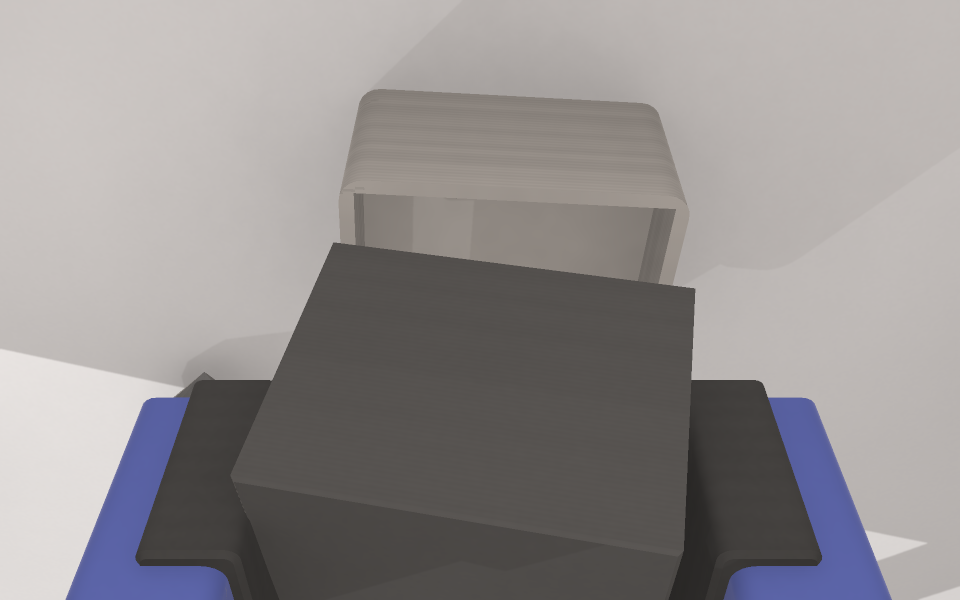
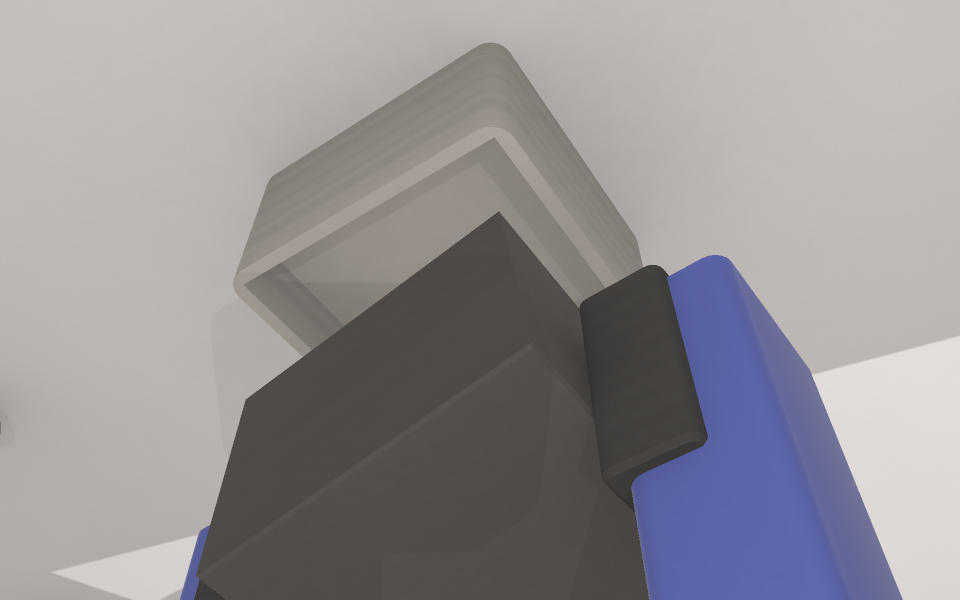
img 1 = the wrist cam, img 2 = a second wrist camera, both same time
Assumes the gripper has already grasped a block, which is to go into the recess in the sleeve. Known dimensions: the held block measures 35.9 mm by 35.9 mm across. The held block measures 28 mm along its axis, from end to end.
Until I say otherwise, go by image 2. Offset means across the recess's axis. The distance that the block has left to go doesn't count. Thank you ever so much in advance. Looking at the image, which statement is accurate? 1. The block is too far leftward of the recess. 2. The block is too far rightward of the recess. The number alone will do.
2
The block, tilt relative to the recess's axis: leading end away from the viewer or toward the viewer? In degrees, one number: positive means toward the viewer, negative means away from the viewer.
-12
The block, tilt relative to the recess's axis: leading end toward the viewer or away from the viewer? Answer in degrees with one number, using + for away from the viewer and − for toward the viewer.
12
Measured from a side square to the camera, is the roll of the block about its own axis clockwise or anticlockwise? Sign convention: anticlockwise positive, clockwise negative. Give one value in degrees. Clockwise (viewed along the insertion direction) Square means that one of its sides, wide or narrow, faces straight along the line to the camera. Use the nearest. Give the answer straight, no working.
32
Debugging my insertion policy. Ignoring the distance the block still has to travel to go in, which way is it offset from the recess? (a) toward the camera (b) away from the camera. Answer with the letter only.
b
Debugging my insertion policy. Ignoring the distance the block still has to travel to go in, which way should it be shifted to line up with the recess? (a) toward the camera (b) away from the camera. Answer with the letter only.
a
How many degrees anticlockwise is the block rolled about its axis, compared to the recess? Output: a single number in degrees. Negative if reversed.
3
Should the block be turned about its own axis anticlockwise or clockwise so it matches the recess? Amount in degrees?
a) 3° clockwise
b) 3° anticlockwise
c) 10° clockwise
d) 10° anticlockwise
a
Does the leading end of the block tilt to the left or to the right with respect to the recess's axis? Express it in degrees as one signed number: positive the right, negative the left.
-4
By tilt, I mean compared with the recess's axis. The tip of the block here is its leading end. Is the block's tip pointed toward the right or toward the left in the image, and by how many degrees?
Toward the left, 4°
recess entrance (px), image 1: x=503, y=322
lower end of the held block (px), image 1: x=507, y=376
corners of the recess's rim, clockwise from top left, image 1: x=353, y=193, x=676, y=209, x=624, y=426, x=361, y=416
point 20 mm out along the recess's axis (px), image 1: x=507, y=442
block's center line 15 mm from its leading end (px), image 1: x=482, y=490
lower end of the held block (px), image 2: x=468, y=412
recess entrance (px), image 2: x=452, y=317
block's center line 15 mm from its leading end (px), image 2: x=477, y=495
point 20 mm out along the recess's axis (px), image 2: x=446, y=435
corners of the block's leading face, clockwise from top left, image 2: x=246, y=397, x=498, y=209, x=677, y=427, x=443, y=577
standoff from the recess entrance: 13.6 mm
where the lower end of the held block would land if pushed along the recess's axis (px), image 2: x=469, y=336
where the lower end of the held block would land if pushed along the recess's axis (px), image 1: x=505, y=299
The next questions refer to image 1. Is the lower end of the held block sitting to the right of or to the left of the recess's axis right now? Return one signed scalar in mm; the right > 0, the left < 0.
0.3
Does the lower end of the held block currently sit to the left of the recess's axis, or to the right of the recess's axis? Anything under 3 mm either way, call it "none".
none
